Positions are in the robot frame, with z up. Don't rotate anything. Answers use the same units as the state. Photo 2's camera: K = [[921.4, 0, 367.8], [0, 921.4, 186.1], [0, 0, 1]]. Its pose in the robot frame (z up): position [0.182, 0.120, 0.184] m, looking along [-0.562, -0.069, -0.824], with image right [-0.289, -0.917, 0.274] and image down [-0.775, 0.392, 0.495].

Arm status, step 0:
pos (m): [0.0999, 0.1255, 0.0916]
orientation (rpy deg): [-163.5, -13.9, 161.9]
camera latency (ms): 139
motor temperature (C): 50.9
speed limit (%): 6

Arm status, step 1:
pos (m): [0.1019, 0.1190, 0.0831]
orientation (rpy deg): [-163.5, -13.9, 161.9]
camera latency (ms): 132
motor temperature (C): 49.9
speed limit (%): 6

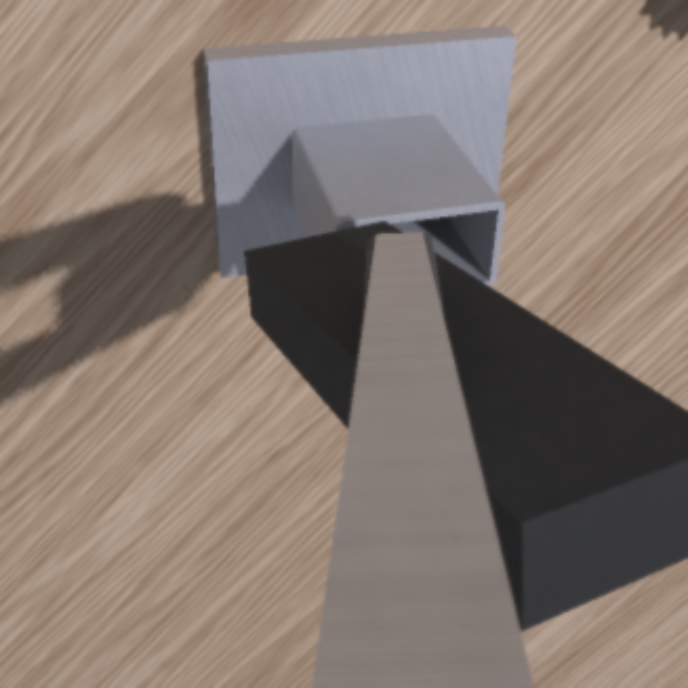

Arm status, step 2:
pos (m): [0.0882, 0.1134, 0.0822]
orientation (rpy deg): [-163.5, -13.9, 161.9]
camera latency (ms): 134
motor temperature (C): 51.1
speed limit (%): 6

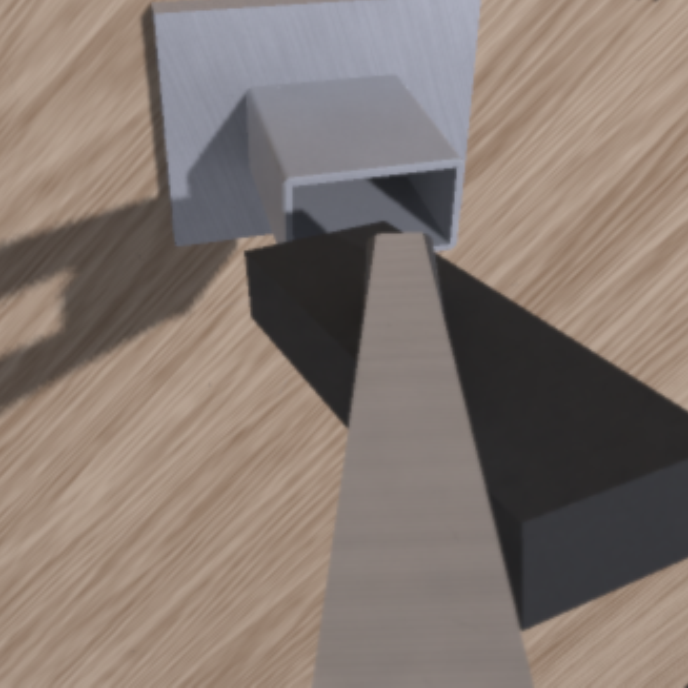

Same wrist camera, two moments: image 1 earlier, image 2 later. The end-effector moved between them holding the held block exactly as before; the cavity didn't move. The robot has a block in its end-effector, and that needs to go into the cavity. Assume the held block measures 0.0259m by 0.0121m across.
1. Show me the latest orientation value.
[-163.5, -13.9, 161.9]

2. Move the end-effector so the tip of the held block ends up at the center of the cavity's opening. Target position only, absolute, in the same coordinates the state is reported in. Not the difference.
[0.0855, 0.1004, 0.0713]

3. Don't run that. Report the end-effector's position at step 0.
[0.0999, 0.1255, 0.0916]

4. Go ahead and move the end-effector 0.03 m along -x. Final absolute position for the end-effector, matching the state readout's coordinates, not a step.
[0.0582, 0.1134, 0.0822]
